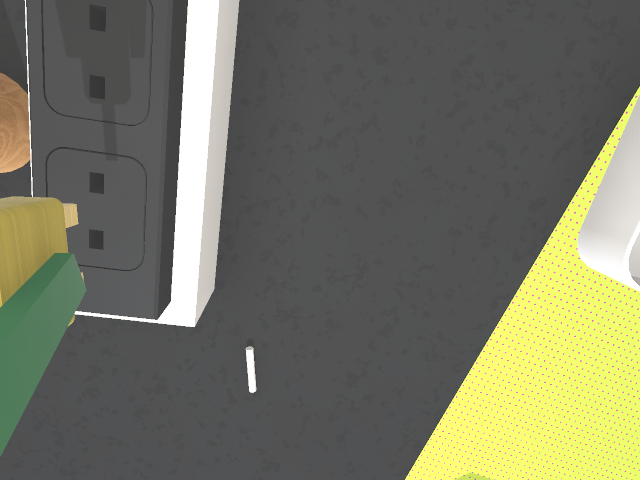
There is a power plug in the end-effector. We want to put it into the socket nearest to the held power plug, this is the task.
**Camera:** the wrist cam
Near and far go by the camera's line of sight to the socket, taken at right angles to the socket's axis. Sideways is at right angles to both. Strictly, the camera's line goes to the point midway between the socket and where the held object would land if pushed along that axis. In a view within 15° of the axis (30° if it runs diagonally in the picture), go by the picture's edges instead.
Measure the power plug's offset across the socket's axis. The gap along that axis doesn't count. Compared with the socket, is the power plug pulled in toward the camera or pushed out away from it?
Pulled in
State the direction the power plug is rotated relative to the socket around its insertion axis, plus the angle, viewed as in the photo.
counterclockwise, 6°
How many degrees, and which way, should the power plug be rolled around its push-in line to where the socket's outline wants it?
6° clockwise.
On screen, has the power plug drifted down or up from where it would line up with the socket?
Down
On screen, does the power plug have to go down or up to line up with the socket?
Up
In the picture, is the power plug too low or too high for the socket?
It's too low in the picture.
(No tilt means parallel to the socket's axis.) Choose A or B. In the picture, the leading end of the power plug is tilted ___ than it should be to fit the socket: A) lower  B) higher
A
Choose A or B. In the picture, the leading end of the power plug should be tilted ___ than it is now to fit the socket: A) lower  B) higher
B
